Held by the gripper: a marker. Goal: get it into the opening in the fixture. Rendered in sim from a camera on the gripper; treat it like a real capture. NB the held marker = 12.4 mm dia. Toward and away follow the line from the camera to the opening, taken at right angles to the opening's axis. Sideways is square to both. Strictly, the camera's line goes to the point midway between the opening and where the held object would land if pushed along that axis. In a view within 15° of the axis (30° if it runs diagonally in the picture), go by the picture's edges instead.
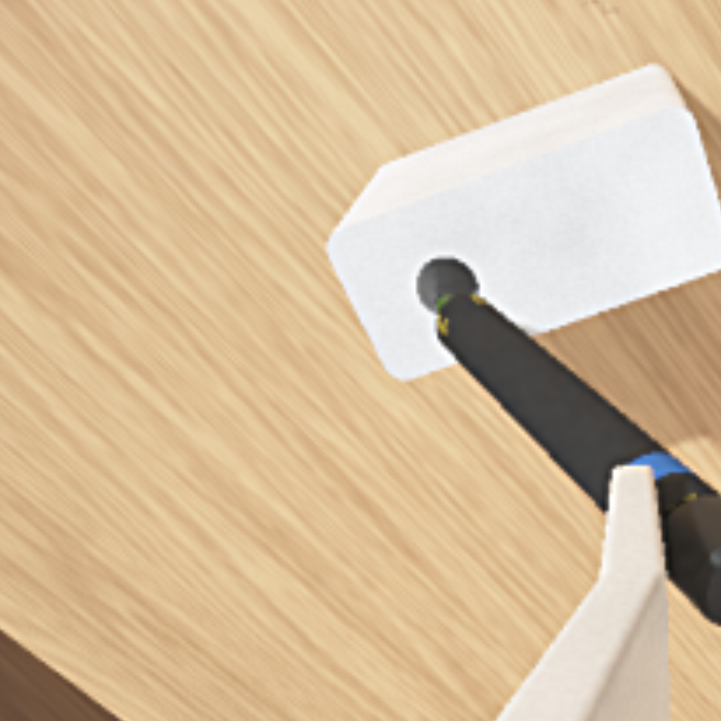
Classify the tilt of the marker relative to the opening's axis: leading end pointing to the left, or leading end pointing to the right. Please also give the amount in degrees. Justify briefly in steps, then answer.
Leading end at (438, 299)
50 mm back along its center line: (517, 371)
If it were straight, that would be at (407, 388)
The difference has a component of 98.0 px to the right
At about 5.98 px/mm, that's 98.0 / 5.98 = 16.4 mm
Its tail end leans asin(16.4 / 50) = 19° that way, so its leading end points to the left
=> 19° left
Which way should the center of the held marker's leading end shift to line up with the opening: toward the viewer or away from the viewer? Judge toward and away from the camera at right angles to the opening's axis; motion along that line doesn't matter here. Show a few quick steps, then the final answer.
Leading end at (438, 299), opening at (447, 288)
Gap along the axis ≈ 0.4 mm
Pushed straight in, it lands at (438, 298)
Its miss has a component of 12.9 px away from the viewer
Scale that way ≈ 4.63 px/mm
Offset = 12.9 / 4.63 = 2.8 mm
=> Toward
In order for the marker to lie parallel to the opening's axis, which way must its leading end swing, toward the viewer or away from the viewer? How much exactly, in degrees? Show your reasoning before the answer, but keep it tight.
Leading end at (438, 299)
50 mm back along its center line: (517, 371)
If it were straight, that would be at (407, 388)
The difference has a component of 46.3 px toward the viewer
At about 5.43 px/mm, that's 46.3 / 5.43 = 8.5 mm
Its tail end leans asin(8.5 / 50) = 10° that way, so its leading end points away from the viewer
=> 10° toward
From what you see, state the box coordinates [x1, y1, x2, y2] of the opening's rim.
[415, 256, 479, 318]
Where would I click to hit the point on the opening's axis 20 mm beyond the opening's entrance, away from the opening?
(437, 318)
